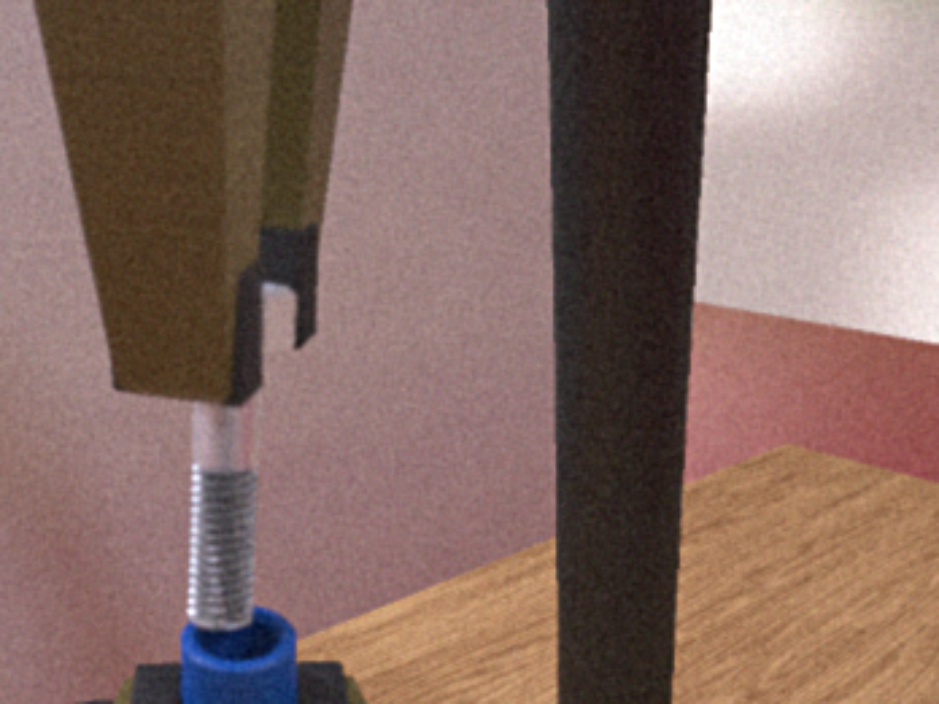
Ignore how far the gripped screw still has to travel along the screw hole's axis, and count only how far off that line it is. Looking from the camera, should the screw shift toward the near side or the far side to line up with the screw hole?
Near side
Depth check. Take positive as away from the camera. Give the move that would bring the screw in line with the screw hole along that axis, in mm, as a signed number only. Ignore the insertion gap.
-2.4
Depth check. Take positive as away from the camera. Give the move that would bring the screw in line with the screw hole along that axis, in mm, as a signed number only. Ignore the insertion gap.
-2.4
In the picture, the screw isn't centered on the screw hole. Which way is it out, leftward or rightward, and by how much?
Leftward, 2.2 mm
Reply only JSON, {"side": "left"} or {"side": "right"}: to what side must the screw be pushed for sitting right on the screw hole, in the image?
{"side": "right"}
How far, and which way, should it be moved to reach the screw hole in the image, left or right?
2.2 mm right
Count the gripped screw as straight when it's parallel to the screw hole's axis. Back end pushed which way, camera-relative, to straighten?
Toward the camera.
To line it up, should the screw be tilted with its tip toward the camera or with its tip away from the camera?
Tilt it 10° with its tip away from the camera.
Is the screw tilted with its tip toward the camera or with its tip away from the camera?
It's tilted 10° with its tip toward the camera.
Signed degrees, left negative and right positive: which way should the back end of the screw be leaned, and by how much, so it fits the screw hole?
-3°
